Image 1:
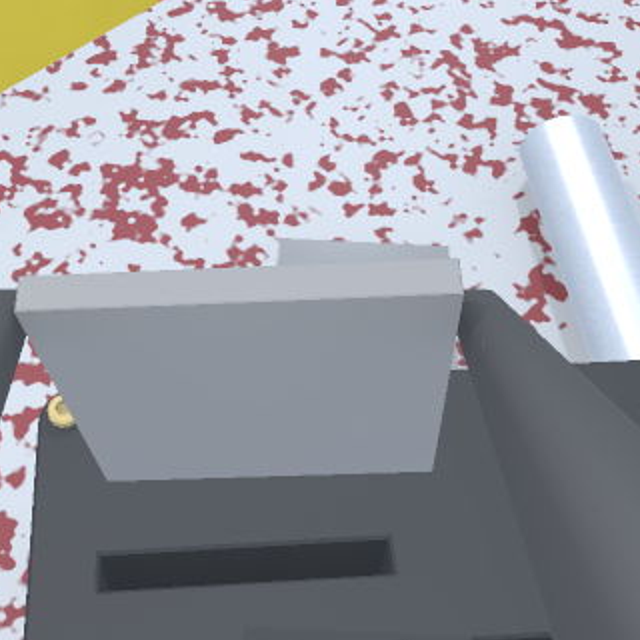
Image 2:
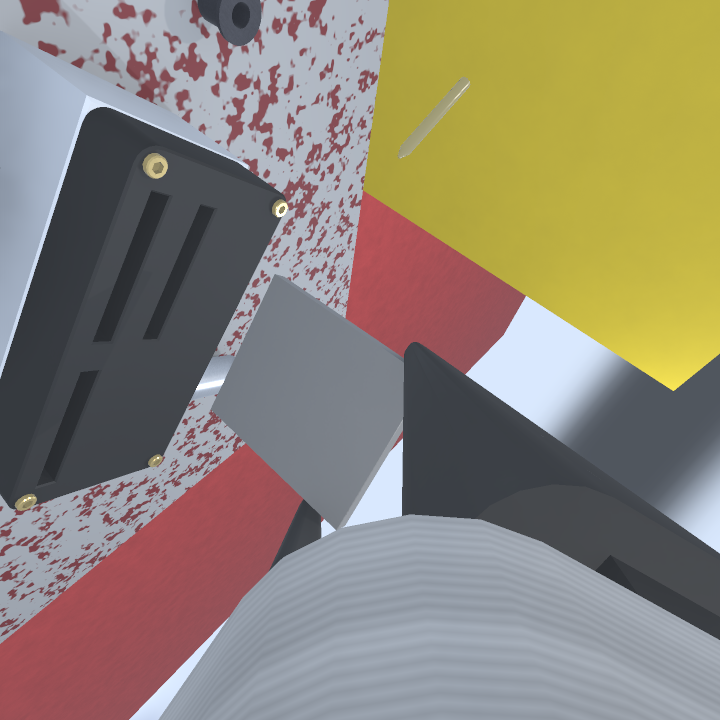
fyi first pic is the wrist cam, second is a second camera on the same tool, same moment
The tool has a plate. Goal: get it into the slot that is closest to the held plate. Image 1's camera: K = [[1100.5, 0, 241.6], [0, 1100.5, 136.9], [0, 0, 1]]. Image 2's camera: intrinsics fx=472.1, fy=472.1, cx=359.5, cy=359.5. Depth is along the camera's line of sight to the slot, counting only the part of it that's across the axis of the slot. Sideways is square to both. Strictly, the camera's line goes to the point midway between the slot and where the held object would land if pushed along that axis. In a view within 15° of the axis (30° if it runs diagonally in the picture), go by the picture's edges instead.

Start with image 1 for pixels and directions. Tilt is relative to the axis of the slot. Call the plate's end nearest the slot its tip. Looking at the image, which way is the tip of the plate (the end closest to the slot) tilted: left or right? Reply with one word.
right
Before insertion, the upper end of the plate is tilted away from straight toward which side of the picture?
Left
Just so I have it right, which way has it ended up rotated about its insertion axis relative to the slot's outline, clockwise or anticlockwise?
Clockwise
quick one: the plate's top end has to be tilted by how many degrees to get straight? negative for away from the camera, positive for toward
-6°
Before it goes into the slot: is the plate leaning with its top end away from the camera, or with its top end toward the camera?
toward
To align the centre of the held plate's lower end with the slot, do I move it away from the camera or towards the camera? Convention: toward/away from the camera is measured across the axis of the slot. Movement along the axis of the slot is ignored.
towards
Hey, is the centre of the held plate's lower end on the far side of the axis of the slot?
yes
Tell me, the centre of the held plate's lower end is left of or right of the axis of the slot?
right
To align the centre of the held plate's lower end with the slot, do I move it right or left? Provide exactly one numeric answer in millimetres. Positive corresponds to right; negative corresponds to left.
-3
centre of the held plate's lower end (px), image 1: [268, 462]
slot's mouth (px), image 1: [246, 563]
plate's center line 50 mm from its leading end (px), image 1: [244, 330]
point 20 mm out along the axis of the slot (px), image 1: [246, 521]
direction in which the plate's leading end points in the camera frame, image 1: [0.08, 0.58, 0.81]
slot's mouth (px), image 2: [178, 277]
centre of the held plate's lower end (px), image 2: [246, 344]
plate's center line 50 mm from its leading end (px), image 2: [351, 431]
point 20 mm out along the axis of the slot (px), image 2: [213, 309]
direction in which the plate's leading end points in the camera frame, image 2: [-0.73, -0.53, 0.43]
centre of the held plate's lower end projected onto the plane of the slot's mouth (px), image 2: [181, 287]
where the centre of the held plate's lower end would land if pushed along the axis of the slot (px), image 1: [264, 545]
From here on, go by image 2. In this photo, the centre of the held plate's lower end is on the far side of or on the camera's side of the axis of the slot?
far side
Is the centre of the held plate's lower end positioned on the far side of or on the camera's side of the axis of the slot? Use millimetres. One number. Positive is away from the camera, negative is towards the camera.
5
